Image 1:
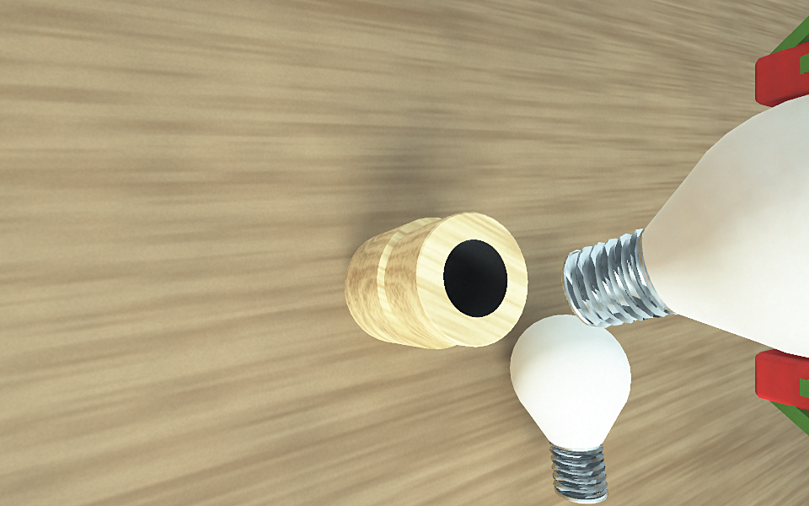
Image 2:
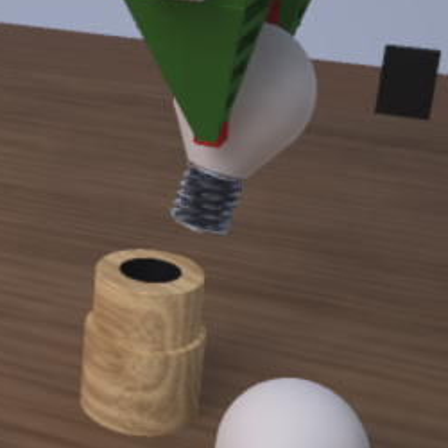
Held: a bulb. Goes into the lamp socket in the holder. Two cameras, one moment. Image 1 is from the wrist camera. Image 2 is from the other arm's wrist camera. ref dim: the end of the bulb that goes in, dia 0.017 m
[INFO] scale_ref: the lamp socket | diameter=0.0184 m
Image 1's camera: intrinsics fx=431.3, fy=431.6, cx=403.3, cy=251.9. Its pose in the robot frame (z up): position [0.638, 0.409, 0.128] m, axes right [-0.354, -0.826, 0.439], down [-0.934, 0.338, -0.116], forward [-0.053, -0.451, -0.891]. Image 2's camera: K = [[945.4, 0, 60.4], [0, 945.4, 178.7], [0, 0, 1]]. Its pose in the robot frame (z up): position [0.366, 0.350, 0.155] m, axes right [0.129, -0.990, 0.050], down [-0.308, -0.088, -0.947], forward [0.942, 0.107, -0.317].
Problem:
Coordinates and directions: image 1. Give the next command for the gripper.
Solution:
Tilt the bulb's back end 10° toward the bottom of the picture and 10° nearer to the camera, pivoting on its leading end. Shift the bulb 4 mm toward the top of the picture and 14 mm nearer to the camera. Then slide it straight in.

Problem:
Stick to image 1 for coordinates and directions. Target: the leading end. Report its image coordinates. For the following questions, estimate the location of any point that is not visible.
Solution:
(585, 289)

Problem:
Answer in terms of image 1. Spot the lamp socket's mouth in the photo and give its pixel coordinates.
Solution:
(476, 278)

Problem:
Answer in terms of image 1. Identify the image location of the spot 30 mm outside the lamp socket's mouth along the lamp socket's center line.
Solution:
(578, 267)

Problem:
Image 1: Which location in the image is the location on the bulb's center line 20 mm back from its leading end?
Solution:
(686, 263)

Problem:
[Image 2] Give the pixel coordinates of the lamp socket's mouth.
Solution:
(150, 270)

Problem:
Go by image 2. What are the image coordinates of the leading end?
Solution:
(198, 225)

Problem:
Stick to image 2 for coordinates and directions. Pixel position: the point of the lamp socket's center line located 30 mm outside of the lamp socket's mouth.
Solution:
(159, 172)

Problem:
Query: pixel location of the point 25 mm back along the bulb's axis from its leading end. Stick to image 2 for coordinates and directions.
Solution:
(227, 139)

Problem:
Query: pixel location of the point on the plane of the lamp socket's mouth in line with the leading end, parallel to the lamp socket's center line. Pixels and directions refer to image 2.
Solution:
(191, 286)

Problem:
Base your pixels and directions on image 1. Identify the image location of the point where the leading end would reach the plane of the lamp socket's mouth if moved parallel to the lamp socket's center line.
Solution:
(524, 292)
